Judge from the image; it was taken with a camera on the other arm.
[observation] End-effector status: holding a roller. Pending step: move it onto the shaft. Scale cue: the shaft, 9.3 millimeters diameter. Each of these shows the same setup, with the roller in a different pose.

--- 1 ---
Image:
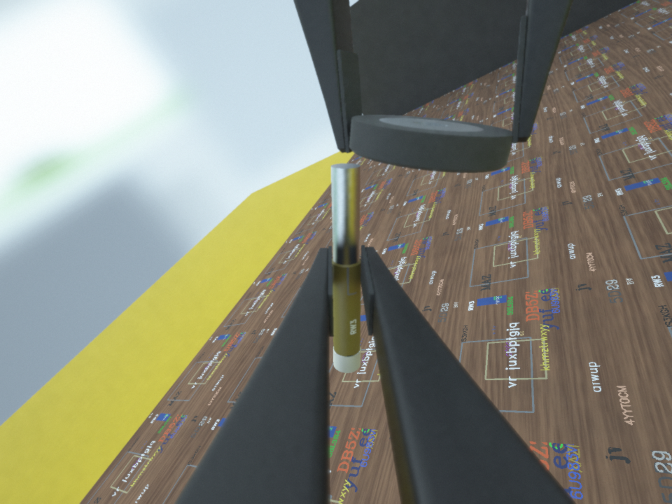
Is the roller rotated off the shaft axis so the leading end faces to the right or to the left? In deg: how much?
left, 5°

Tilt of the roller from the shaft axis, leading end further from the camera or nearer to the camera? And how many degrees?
further, 1°

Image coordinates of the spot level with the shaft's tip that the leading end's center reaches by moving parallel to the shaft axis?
[423, 165]

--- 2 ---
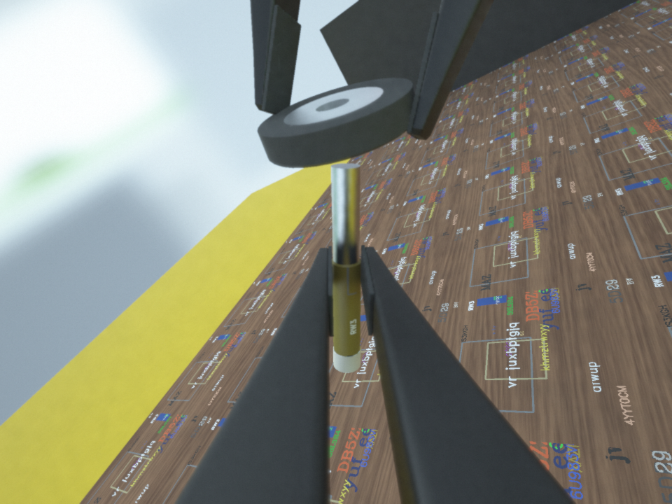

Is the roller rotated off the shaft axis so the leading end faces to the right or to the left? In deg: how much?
right, 14°

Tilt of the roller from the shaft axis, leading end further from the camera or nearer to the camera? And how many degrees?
further, 11°

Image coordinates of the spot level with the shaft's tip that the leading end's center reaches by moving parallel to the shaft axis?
[340, 165]

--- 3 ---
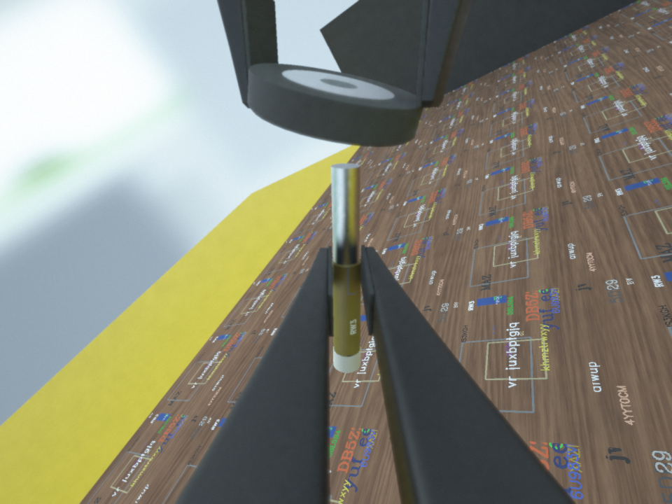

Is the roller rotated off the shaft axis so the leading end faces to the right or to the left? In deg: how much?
left, 11°

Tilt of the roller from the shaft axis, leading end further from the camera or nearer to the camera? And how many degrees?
further, 10°

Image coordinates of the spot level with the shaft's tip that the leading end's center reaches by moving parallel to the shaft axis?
[334, 170]

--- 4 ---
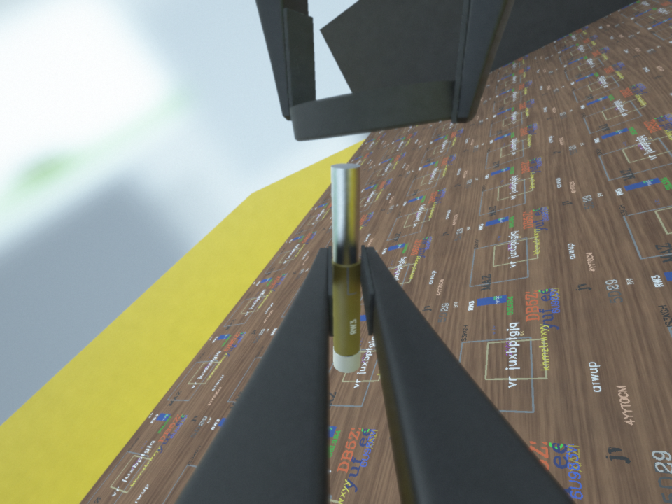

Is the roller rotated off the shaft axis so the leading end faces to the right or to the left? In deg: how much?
right, 7°

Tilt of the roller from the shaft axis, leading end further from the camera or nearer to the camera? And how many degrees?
nearer, 4°

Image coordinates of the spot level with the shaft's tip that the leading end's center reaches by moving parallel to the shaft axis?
[373, 167]

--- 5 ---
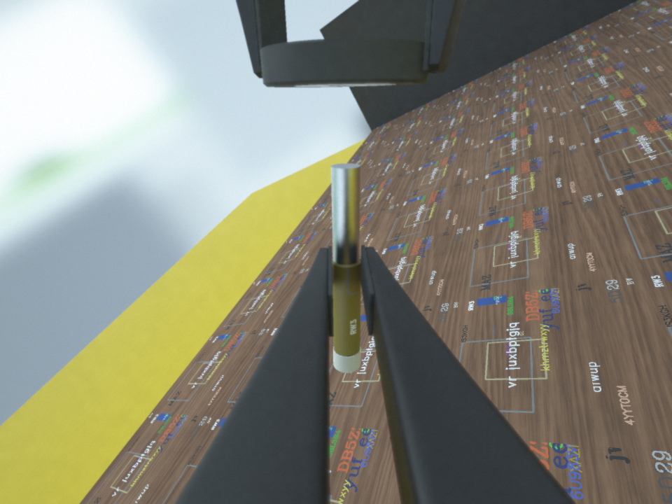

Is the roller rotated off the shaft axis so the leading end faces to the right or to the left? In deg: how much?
0°

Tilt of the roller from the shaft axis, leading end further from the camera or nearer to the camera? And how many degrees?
0°

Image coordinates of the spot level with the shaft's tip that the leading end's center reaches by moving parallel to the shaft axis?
[345, 165]

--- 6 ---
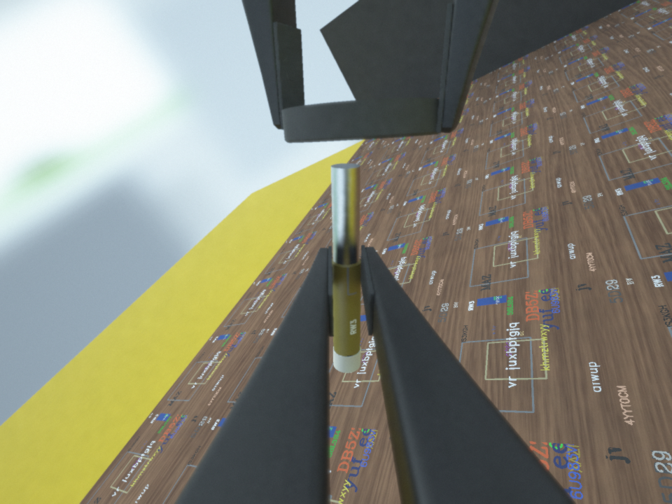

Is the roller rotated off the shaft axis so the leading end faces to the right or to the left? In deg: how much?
right, 2°

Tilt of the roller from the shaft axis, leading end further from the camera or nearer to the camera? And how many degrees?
nearer, 5°

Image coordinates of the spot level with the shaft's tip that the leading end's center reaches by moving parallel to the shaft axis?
[361, 165]

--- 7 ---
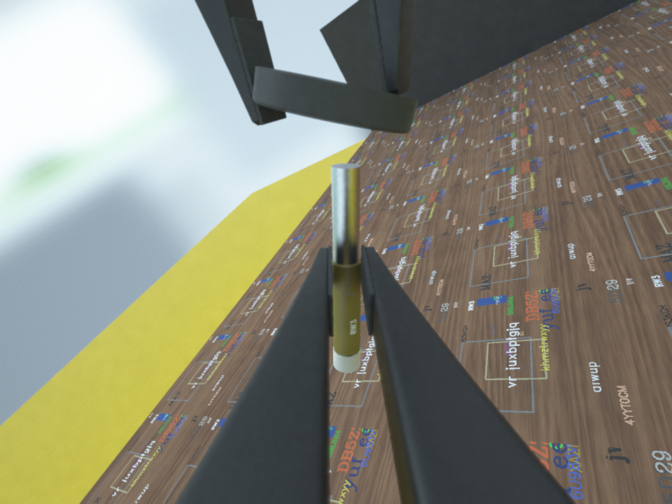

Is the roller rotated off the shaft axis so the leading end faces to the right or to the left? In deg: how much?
left, 12°

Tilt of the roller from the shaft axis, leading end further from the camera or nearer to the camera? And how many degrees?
0°

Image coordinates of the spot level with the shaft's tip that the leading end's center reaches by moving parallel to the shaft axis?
[333, 166]

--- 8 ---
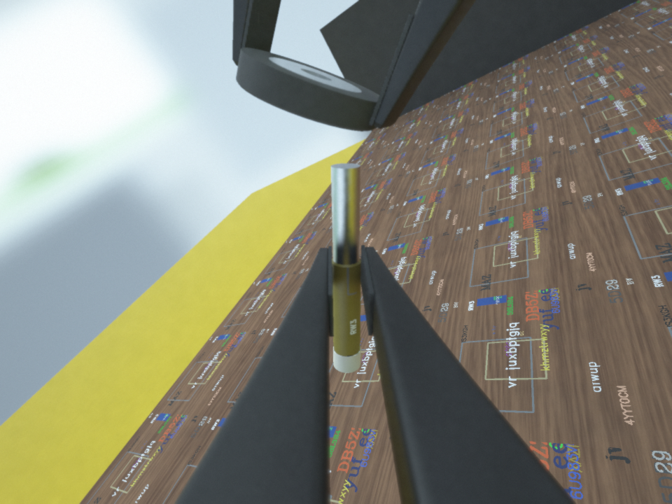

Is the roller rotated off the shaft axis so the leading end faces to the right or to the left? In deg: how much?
left, 19°

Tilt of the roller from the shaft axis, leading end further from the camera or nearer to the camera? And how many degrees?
further, 8°

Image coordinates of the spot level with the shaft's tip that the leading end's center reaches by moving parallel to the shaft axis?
[311, 160]
